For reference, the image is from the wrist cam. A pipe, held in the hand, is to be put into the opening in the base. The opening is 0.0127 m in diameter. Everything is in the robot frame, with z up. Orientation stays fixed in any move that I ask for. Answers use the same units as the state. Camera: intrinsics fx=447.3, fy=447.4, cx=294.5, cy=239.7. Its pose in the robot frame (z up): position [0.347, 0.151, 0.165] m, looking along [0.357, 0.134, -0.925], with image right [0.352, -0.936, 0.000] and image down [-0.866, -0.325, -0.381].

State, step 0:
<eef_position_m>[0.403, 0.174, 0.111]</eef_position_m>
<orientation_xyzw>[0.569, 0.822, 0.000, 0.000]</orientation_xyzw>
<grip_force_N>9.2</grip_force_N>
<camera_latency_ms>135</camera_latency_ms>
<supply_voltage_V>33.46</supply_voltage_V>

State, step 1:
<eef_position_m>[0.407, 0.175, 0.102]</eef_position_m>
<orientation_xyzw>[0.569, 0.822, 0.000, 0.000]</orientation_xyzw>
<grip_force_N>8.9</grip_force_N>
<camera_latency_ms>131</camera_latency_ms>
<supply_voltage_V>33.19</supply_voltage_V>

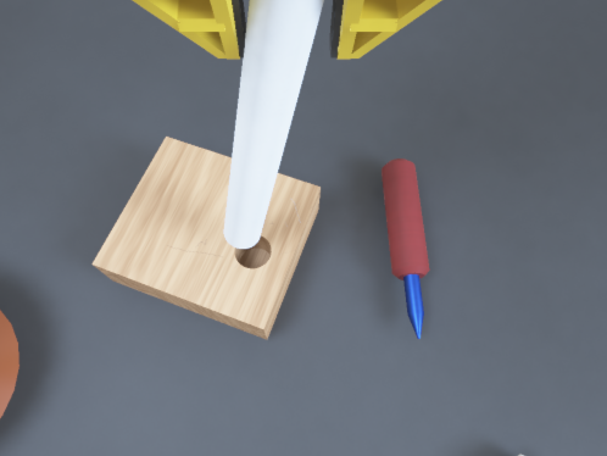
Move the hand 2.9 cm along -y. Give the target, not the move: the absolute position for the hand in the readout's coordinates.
[0.407, 0.146, 0.102]
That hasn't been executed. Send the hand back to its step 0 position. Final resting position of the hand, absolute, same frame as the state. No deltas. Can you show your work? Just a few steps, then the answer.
Now at [0.407, 0.175, 0.102]
Move by [-0.004, -0.001, 0.009]
x: 0.407 - 0.004 = 0.403
y: 0.175 - 0.001 = 0.174
z: 0.102 + 0.009 = 0.111
So: [0.403, 0.174, 0.111]
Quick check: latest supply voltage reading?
33.19 V
